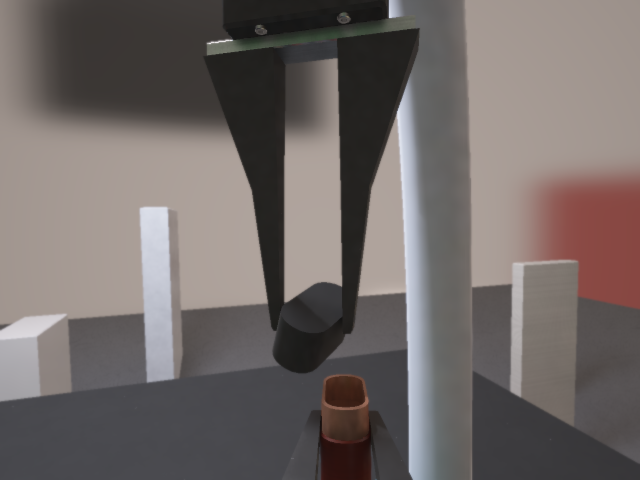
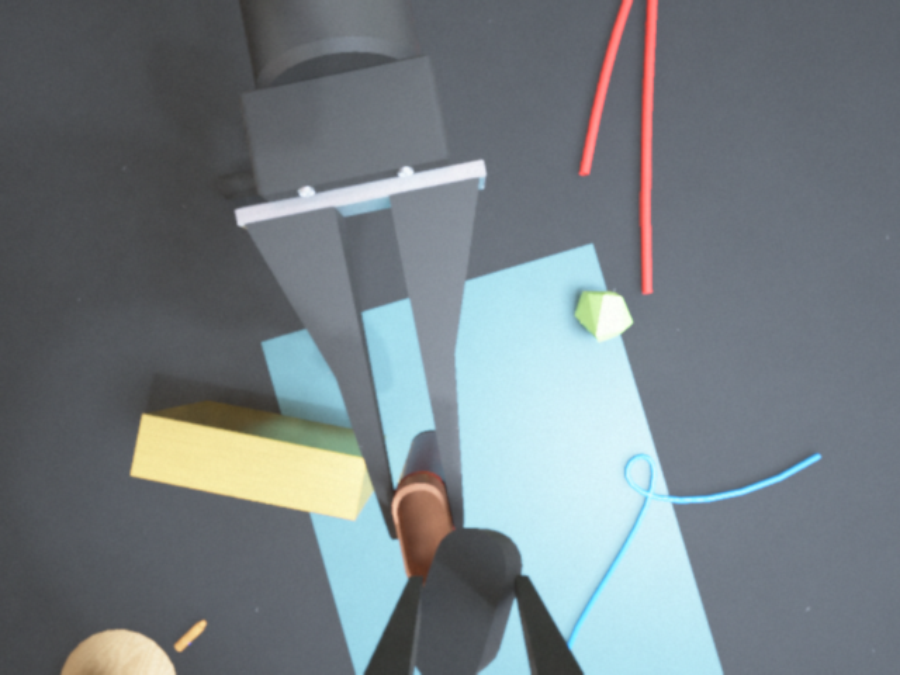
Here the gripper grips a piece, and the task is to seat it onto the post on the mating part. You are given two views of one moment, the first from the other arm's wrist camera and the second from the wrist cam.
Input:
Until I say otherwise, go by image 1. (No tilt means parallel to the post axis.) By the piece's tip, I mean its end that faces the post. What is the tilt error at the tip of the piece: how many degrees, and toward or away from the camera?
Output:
27° away from the camera

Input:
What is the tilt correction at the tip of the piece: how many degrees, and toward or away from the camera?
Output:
27° toward the camera

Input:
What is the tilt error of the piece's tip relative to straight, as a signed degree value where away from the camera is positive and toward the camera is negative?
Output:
+27°

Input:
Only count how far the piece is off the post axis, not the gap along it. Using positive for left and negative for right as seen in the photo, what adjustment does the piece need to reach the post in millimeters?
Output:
-14.5 mm

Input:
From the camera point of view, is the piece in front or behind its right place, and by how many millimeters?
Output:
Behind, 15.8 mm

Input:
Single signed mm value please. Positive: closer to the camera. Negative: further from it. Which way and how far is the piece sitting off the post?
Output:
-15.8

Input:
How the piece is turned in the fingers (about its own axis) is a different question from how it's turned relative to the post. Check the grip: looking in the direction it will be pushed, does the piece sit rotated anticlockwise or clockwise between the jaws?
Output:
It sits rotated clockwise between the jaws.

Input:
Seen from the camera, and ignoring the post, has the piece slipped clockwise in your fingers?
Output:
Yes

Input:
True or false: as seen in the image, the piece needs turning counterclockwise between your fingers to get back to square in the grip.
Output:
True

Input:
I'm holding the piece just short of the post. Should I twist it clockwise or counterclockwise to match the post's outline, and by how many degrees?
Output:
Counterclockwise, 27 degrees.

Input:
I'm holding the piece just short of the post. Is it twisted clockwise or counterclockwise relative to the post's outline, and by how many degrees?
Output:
Clockwise, 27 degrees.

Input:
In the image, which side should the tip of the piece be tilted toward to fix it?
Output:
Right

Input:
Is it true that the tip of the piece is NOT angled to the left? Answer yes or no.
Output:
no

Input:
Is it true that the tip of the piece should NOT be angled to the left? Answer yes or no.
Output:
yes
